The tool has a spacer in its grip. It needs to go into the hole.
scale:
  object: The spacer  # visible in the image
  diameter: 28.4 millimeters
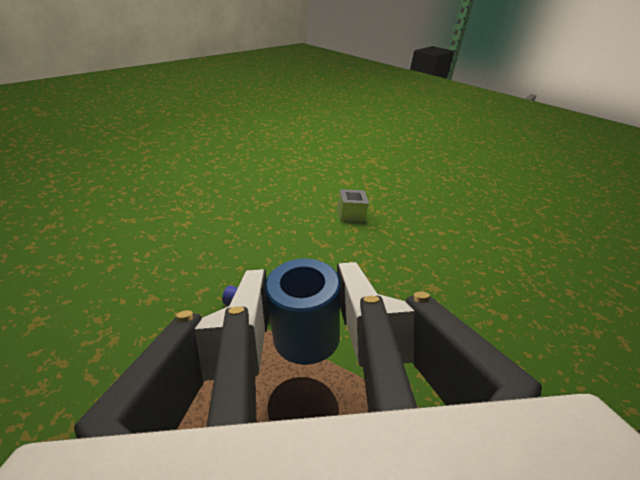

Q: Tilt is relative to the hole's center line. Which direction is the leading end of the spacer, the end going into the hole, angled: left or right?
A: right
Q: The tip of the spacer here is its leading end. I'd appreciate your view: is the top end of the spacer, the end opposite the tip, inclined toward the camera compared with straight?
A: Yes
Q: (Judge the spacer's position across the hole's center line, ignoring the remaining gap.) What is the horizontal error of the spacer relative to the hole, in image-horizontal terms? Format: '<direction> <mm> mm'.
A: left 3.0 mm
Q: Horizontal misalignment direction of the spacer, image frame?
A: left
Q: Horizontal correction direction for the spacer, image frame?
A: right
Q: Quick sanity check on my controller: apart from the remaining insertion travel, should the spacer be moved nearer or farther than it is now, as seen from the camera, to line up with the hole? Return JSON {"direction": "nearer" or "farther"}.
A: {"direction": "nearer"}
